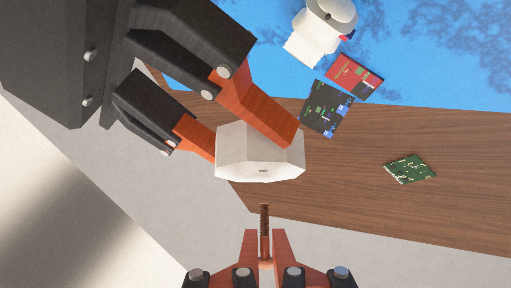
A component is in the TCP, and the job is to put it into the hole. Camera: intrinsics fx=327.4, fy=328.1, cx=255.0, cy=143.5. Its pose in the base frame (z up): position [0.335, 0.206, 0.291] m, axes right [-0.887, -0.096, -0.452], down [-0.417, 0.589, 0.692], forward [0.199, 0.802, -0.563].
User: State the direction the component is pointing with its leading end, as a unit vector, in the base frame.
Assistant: [0.44, -0.56, -0.71]
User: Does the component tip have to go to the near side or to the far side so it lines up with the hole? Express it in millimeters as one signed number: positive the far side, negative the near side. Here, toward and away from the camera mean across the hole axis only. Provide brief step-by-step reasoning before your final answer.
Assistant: Leading end at [264, 202], hole at [263, 170]
Gap along the axis ≈ 12.4 mm
Pushed straight in, it lands at [263, 173]
Its miss has a component of 2.9 px to the far side
Scale that way ≈ 0.56 px/mm
Offset = 2.9 / 0.56 = 5.2 mm
So: -5.2
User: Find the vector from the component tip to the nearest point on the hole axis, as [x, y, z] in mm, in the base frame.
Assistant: [-0.2, -4.9, 1.7]
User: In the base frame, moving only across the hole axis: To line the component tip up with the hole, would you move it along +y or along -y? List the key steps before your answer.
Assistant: Move right ≈ 0.0 mm, along [-0.88, -0.13, -0.45]
Move to the far side ≈ -5.1 mm, along [0.03, 0.94, -0.33]
y: 0.0 × -0.13 + -5.1 × 0.94 = -4.8 mm
So: -y
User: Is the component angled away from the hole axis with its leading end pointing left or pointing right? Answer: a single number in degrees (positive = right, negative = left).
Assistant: 0
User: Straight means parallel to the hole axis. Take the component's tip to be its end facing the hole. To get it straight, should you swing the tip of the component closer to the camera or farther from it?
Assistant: farther
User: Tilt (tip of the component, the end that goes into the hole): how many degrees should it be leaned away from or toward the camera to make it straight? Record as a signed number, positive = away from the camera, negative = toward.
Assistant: 16°
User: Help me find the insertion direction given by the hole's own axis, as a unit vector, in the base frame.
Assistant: [0.47, -0.30, -0.83]
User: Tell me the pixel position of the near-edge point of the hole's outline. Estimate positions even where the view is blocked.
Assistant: [263, 169]
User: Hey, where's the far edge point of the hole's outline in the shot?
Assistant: [263, 172]
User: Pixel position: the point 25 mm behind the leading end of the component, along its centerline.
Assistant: [265, 263]
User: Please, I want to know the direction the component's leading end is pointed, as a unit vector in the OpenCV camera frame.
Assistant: [-0.02, -1.00, 0.04]
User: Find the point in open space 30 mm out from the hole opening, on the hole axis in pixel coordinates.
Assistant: [265, 246]
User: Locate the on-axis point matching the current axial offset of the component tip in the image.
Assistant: [264, 200]
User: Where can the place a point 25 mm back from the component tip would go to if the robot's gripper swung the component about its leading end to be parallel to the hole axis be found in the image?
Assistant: [265, 266]
